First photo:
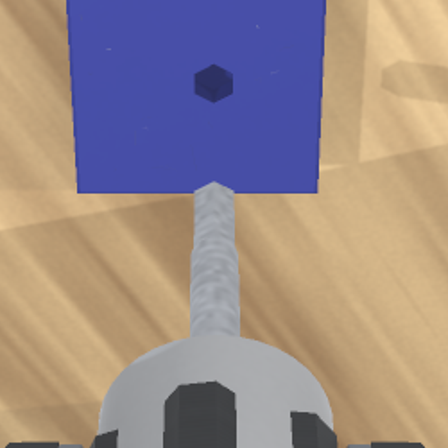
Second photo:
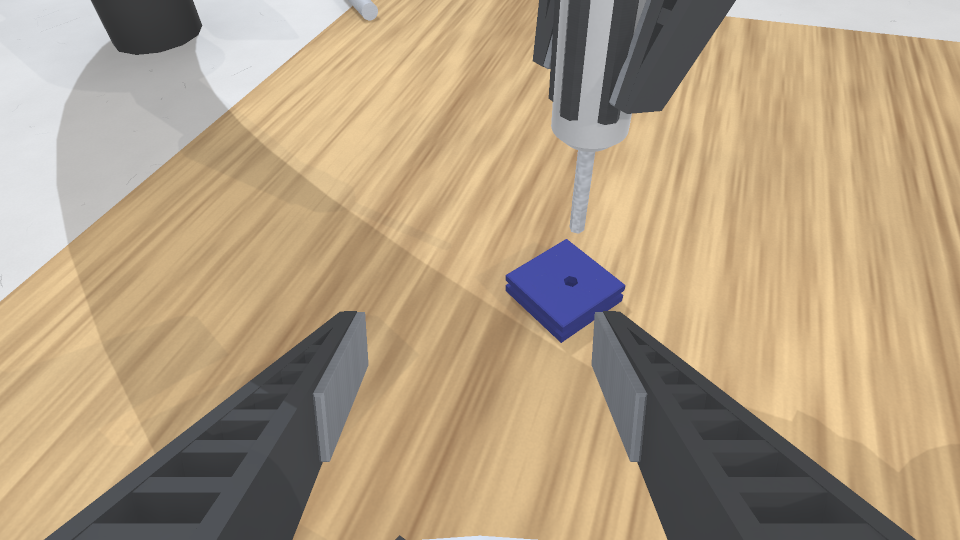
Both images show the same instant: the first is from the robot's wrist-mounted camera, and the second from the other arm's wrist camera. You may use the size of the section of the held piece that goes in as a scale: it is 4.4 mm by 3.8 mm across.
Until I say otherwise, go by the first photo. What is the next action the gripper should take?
It's lined up and straight, so slide it straight in.
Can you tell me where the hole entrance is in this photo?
[213, 83]
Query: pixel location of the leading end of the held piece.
[214, 199]
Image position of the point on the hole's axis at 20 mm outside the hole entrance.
[213, 182]
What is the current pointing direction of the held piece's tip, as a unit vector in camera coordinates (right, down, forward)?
[0.00, -0.59, 0.80]
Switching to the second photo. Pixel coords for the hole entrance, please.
[570, 281]
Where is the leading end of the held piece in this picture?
[576, 229]
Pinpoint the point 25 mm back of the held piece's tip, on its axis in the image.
[585, 157]
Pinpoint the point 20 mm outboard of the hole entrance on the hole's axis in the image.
[576, 235]
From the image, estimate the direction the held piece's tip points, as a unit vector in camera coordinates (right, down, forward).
[0.03, 0.68, 0.73]
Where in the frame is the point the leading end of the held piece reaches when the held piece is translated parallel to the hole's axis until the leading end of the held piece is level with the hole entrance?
[570, 281]
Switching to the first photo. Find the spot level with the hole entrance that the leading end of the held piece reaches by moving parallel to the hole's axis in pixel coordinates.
[214, 85]
